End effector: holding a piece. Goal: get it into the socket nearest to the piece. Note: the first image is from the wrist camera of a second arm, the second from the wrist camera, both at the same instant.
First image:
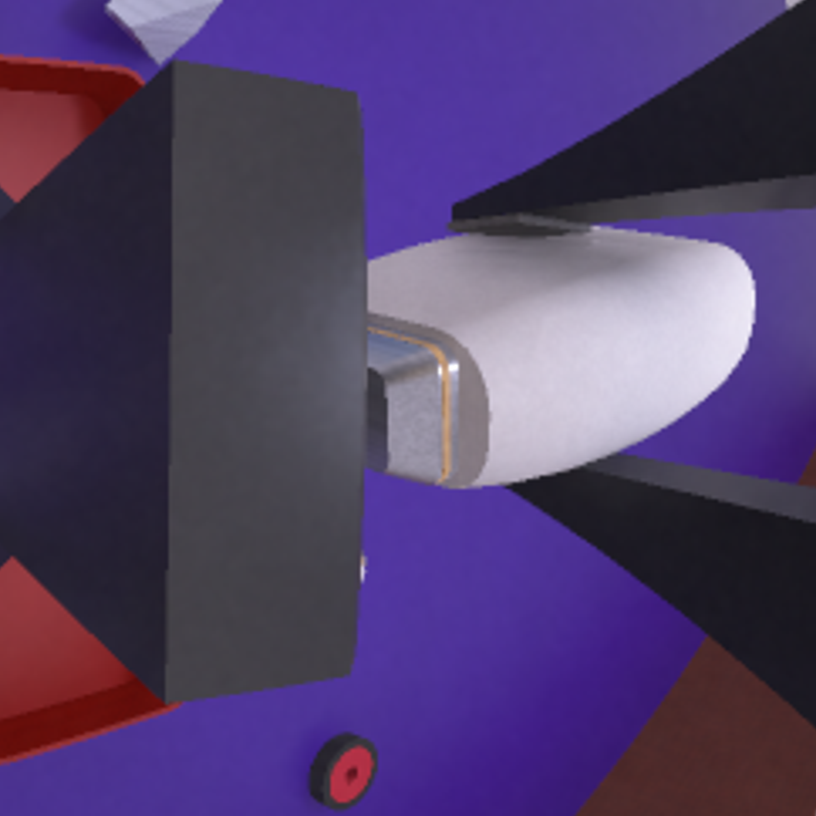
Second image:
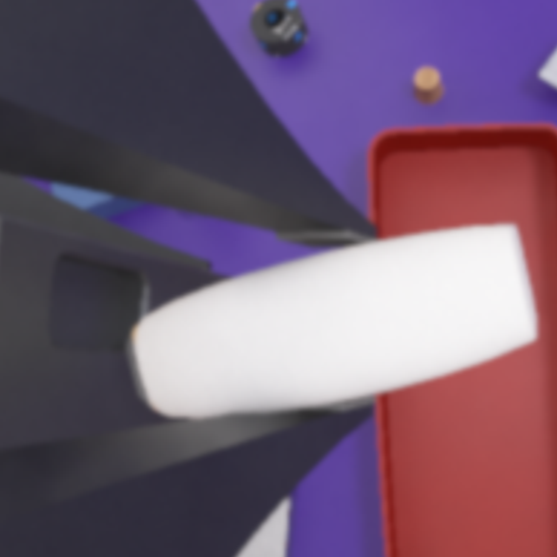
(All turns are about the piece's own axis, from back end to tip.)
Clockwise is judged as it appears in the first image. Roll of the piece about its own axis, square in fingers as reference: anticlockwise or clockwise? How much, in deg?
clockwise, 9°

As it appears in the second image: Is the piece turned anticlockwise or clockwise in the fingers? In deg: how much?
anticlockwise, 9°

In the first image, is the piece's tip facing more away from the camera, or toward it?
toward
